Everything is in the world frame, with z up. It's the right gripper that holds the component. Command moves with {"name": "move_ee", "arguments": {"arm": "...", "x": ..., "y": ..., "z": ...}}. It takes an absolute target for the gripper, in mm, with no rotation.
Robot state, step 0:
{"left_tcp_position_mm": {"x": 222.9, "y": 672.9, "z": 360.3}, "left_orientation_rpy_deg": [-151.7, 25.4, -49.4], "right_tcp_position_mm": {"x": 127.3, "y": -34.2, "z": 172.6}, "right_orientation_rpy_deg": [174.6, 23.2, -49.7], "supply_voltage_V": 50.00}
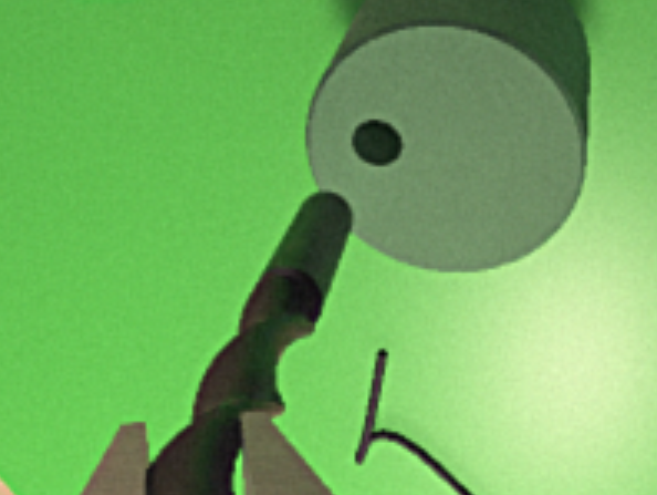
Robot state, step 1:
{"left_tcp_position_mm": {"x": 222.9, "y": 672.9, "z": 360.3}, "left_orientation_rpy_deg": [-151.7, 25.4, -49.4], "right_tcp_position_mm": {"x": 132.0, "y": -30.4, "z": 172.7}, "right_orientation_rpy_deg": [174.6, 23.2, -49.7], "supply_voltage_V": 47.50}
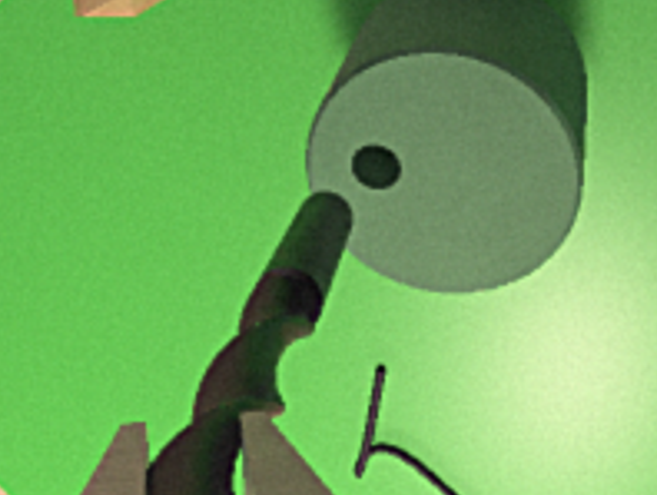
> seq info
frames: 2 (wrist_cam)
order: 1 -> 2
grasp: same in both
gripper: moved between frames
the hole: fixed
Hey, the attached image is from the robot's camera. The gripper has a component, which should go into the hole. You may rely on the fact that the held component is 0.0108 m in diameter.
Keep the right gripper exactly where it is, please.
{"name": "move_ee", "arguments": {"arm": "right", "x": 132.0, "y": -30.4, "z": 172.7}}
